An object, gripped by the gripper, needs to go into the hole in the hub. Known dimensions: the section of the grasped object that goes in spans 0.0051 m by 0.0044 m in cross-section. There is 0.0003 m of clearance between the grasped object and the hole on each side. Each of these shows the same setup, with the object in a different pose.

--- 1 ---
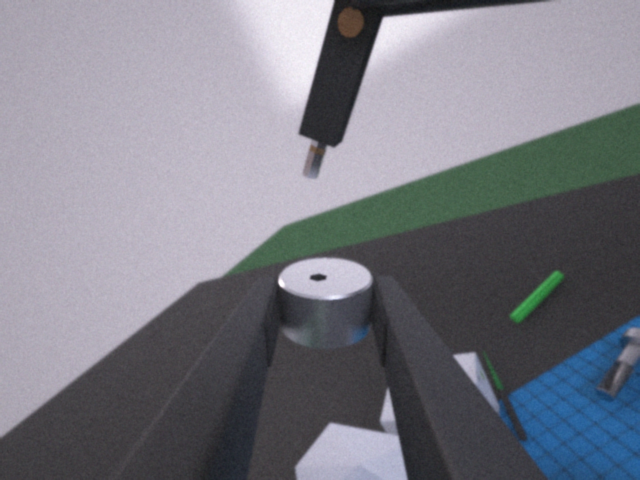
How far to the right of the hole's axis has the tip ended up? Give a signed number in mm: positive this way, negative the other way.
-2

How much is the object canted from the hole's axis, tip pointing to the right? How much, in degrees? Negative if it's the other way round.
-17
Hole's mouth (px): (318, 277)
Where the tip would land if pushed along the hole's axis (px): (311, 263)

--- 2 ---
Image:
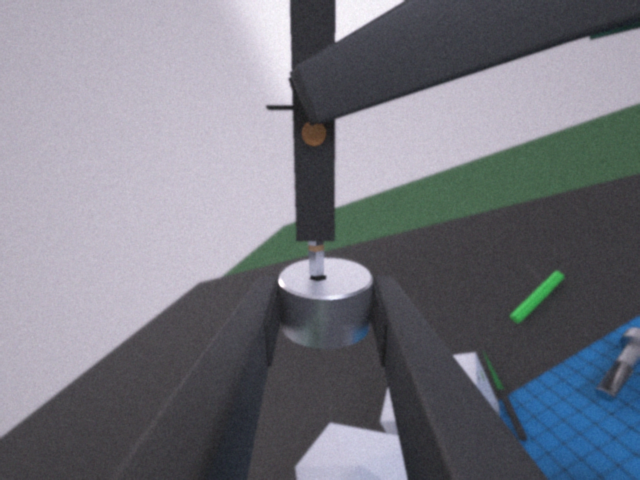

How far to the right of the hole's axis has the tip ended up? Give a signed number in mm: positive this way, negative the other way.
0

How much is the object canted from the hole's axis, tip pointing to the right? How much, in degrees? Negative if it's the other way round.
0
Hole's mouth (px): (318, 277)
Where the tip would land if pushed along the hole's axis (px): (316, 275)

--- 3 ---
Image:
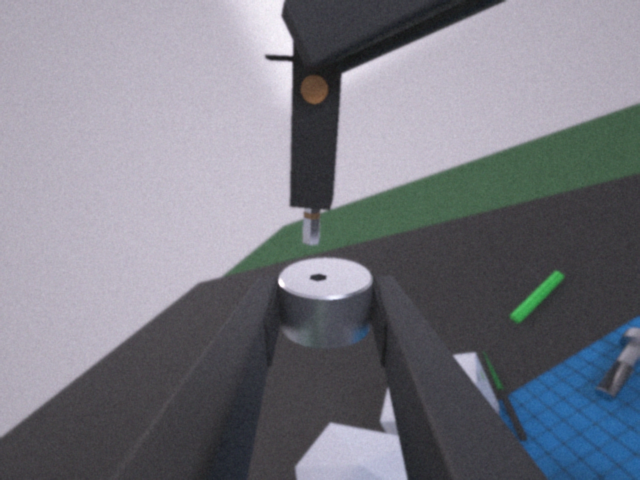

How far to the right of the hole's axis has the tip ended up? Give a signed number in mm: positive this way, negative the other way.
-2

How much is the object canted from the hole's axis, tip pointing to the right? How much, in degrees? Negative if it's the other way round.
-3
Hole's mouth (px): (318, 277)
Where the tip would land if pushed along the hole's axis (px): (311, 277)
